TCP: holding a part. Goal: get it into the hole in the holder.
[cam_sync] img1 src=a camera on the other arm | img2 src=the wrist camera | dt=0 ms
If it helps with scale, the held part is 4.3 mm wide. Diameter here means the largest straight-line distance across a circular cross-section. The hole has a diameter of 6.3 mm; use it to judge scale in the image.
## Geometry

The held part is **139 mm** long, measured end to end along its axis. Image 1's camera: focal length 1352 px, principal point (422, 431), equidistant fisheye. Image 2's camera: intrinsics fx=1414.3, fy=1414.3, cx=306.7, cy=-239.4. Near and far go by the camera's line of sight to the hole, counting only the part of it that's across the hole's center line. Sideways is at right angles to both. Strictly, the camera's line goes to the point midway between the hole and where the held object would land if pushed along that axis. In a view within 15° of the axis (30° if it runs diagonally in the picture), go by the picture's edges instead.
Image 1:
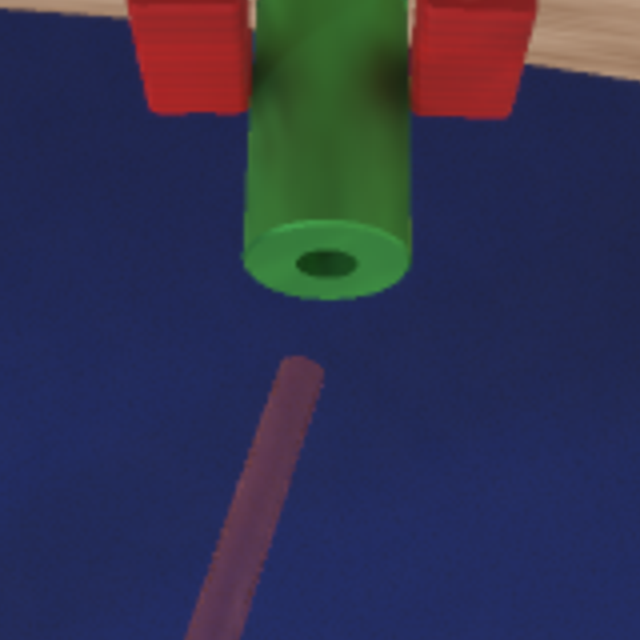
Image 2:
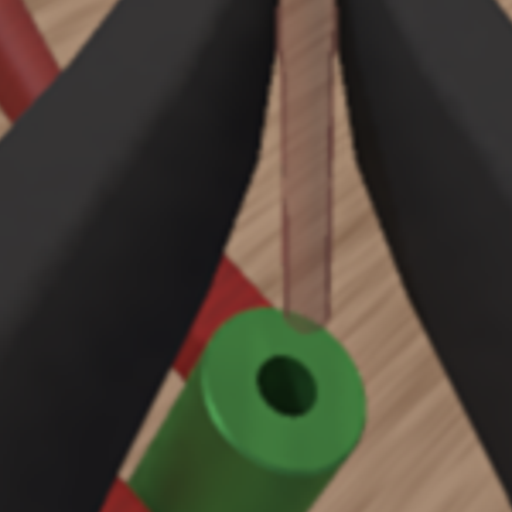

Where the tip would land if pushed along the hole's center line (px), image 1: (304, 256)

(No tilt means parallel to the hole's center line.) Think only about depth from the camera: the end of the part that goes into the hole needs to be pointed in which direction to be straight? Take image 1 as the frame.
Toward the camera

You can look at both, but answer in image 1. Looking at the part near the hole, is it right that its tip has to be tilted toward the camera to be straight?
Yes
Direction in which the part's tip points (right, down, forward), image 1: [0.21, -0.78, 0.59]
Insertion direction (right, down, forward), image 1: [-0.02, -0.94, 0.34]
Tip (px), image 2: (307, 312)

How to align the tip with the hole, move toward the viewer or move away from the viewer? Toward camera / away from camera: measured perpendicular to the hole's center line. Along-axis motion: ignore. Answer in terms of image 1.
Away

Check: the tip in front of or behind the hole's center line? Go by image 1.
In front
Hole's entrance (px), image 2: (287, 385)

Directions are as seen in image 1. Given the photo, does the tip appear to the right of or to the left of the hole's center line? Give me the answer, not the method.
Left

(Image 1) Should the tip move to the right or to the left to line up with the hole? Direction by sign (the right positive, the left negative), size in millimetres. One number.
2

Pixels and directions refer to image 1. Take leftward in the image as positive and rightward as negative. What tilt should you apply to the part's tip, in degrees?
14.1°
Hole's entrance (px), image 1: (327, 264)
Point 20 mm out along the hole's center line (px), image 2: (367, 264)
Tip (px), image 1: (302, 371)
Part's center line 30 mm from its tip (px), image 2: (307, 85)
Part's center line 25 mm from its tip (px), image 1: (227, 593)
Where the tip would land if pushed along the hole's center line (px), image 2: (259, 385)
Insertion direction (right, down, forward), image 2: [-0.36, 0.77, 0.53]
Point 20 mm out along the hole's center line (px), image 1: (324, 453)
